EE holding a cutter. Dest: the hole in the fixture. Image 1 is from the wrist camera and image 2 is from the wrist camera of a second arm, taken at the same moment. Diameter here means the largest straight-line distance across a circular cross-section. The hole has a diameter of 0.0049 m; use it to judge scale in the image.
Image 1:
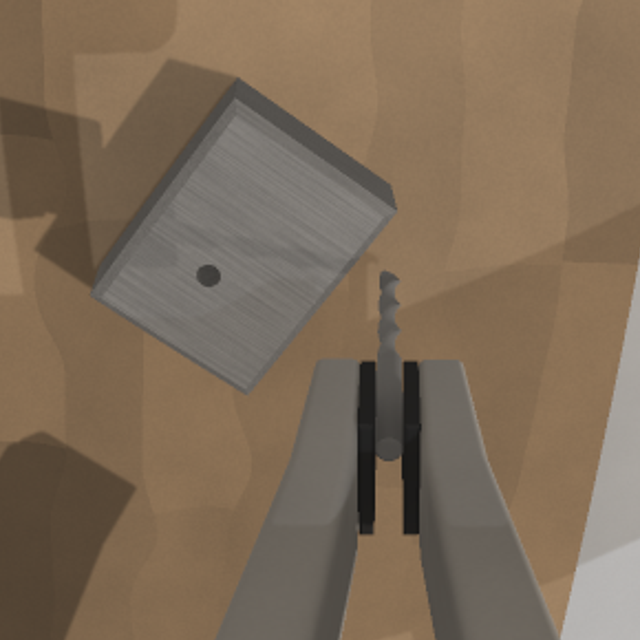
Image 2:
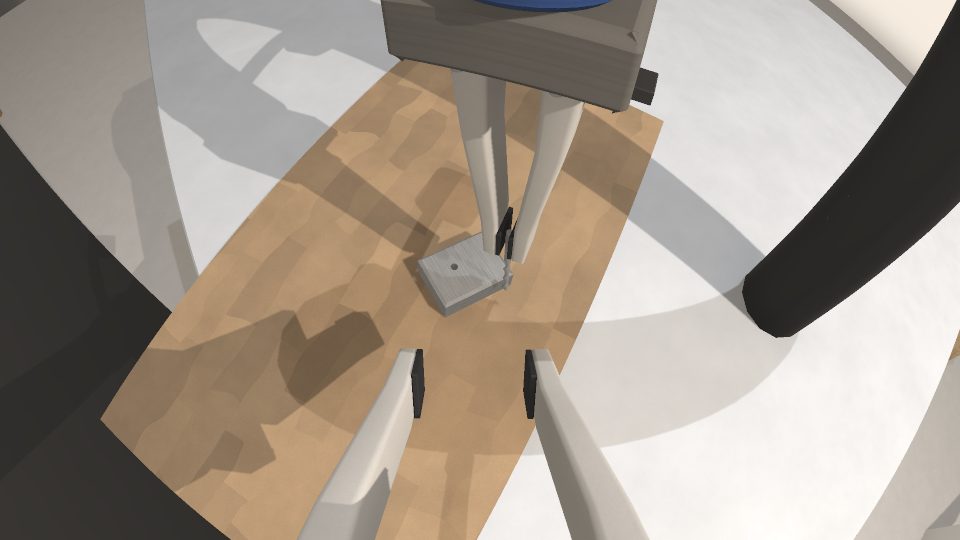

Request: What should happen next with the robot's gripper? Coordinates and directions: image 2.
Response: Swing the cutter's tail end 4.9 degrees right, pivoting on its leading end. Shift the cutter 3.5 cm left and 0.9 cm to the far side. Then guide it straight in.
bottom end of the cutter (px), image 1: (389, 277)
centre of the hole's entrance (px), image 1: (208, 275)
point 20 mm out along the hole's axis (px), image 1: (202, 320)
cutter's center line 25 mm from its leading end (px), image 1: (389, 334)
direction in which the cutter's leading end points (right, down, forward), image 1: [-0.01, -0.33, 0.95]
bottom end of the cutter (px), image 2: (504, 288)
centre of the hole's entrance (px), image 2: (454, 266)
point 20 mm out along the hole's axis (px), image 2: (455, 251)
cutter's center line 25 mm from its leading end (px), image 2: (506, 268)
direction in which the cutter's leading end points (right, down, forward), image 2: [0.00, 0.50, 0.86]
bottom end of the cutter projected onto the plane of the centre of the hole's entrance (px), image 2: (504, 288)
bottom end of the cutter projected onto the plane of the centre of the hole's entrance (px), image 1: (389, 276)
